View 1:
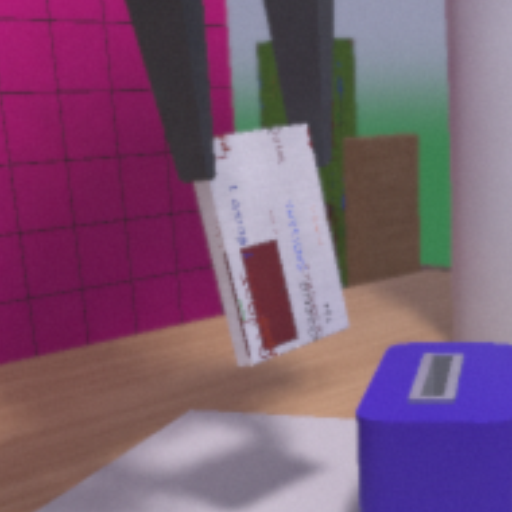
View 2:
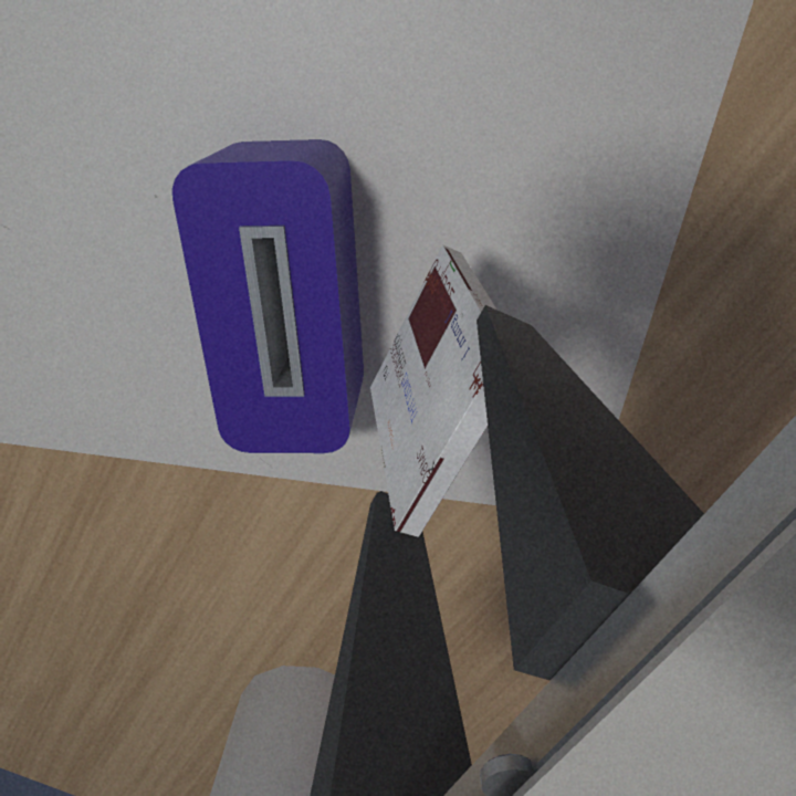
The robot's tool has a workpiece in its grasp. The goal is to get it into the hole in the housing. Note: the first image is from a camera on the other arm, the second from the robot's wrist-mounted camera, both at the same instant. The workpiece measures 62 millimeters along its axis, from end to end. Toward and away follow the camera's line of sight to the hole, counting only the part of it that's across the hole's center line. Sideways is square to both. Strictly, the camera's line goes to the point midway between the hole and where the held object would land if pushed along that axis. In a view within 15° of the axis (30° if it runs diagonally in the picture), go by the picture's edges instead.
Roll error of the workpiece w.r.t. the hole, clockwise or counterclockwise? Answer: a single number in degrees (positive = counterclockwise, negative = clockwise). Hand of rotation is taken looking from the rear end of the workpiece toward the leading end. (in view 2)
-27.3
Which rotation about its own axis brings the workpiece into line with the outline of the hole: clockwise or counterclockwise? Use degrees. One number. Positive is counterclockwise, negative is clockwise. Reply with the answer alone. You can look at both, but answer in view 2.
+27.3
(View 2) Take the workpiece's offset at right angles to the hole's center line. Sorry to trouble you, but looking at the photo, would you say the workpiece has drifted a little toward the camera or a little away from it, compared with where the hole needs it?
toward
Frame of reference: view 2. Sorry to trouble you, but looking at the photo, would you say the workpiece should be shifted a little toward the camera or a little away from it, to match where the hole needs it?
away
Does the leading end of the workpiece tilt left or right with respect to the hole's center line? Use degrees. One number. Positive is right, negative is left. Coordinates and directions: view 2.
-10.8
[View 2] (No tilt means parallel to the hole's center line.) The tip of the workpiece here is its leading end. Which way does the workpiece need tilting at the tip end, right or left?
Right
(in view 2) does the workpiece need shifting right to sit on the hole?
no
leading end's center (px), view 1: (296, 346)
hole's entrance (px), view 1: (437, 374)
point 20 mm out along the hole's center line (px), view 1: (437, 307)
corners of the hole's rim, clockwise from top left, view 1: (433, 355), (453, 356), (443, 395), (420, 395)
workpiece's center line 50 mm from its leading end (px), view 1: (258, 174)
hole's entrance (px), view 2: (273, 317)
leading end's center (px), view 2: (413, 323)
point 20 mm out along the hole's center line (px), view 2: (256, 344)
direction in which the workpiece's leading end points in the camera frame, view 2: [-0.12, -0.52, 0.85]
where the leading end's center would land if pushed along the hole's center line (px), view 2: (414, 312)
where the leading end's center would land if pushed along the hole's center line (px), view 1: (298, 374)
